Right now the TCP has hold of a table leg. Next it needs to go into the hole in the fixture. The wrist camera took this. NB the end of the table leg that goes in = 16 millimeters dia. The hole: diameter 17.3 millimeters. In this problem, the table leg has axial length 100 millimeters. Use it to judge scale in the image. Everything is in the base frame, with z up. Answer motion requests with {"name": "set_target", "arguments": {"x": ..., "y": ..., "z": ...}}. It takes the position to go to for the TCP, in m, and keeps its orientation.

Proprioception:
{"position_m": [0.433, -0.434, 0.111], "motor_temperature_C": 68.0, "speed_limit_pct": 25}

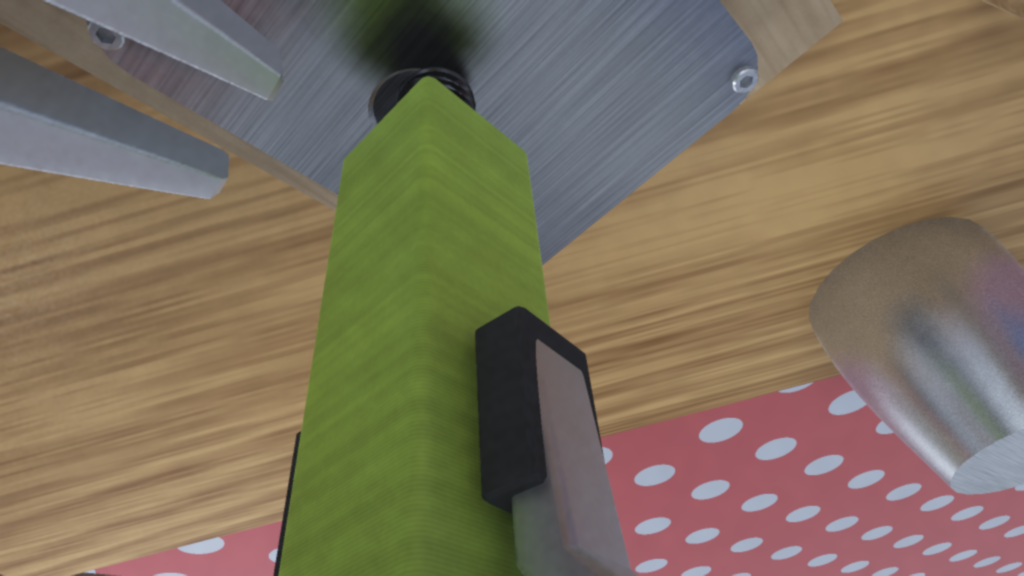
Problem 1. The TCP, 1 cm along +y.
{"name": "set_target", "arguments": {"x": 0.433, "y": -0.424, "z": 0.111}}

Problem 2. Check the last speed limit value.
25%

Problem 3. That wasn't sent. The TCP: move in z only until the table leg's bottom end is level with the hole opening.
{"name": "set_target", "arguments": {"x": 0.433, "y": -0.434, "z": 0.109}}
